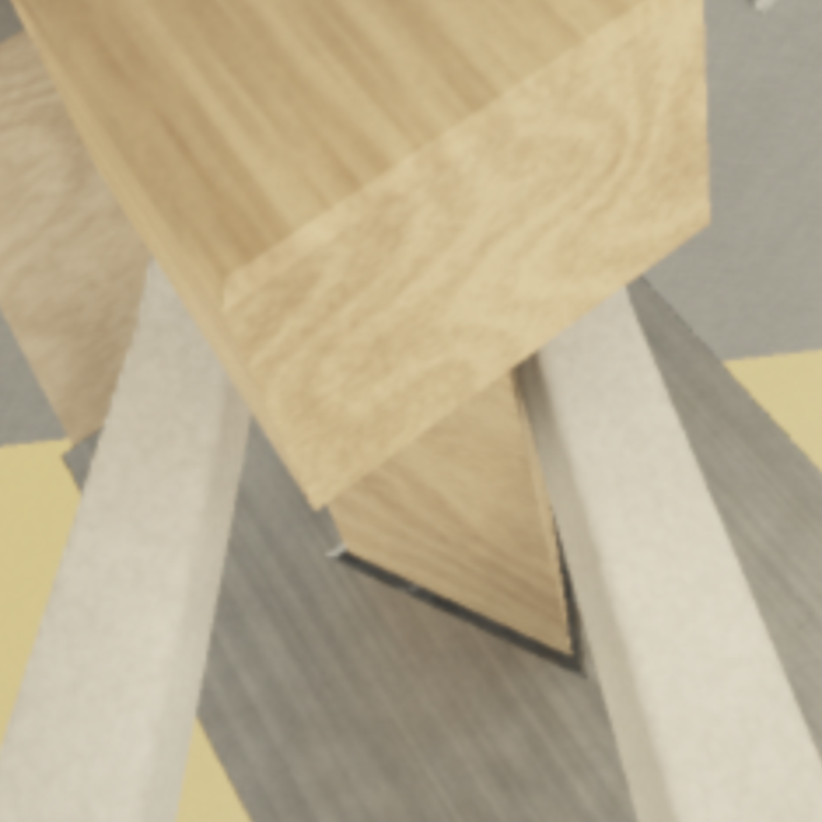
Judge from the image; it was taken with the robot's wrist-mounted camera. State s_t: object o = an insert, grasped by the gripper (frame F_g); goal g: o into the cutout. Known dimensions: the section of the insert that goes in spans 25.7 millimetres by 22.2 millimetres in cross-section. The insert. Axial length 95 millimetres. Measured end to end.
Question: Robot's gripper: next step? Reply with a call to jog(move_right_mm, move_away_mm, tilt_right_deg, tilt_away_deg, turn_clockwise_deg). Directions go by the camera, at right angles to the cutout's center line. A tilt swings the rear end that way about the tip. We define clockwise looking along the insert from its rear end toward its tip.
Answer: jog(-0.1, 0.0, 0, 0, 0)

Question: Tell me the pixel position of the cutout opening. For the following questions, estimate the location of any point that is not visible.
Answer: (484, 536)

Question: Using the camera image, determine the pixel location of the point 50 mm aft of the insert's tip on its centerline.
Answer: (417, 299)

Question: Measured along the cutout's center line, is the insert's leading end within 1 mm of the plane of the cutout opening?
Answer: yes

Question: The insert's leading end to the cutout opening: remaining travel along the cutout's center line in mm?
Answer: 0.5 mm

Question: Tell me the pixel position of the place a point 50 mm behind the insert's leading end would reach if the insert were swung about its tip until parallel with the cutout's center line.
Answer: (417, 300)

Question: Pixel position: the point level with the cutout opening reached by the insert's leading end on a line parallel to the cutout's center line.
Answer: (485, 535)

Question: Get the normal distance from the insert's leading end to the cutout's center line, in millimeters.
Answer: 0.1 mm
